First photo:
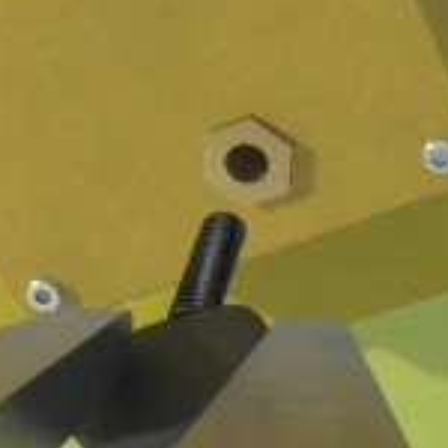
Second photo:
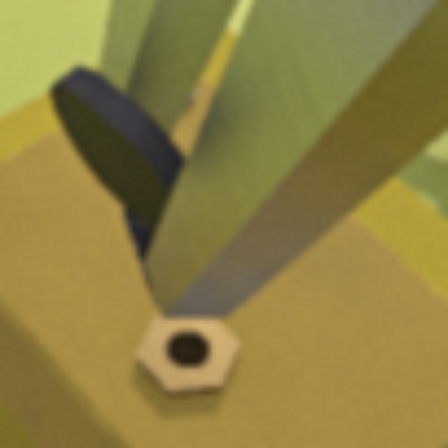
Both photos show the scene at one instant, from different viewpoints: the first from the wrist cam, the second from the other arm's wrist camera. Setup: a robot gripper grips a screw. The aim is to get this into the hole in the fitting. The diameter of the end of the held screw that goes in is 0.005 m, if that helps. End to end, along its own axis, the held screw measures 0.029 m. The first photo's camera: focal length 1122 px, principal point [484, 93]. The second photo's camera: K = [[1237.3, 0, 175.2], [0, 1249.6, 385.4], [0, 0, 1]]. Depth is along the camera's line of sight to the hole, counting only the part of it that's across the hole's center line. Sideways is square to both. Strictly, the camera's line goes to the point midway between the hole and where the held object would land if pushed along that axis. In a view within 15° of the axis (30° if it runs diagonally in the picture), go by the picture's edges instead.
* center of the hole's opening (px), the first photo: [247, 164]
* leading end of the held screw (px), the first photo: [224, 226]
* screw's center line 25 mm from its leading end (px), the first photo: [160, 409]
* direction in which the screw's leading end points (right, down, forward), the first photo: [0.05, -0.58, 0.82]
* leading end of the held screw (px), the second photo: [174, 292]
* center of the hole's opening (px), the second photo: [188, 349]
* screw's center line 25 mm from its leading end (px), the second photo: [123, 135]
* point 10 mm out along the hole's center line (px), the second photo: [191, 296]
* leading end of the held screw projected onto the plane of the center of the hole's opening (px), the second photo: [171, 352]
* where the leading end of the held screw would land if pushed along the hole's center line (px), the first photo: [247, 179]

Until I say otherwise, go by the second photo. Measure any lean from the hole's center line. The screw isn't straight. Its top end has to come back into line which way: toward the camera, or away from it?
away

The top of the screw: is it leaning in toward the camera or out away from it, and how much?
In toward the camera, 2.9 degrees

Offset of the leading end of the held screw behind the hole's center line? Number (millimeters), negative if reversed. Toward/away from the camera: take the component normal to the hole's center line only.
-1

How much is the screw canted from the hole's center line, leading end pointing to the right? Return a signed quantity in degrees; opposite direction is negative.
11.6

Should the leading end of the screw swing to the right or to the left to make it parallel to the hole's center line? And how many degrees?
left, 11.6°

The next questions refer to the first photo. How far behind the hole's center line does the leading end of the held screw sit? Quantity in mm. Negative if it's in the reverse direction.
2

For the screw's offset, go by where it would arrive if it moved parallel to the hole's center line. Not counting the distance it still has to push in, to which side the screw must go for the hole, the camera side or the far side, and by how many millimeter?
To the camera side, 2 mm.

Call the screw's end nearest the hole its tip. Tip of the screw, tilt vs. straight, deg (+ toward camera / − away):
11.1°

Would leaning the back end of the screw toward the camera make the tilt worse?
No
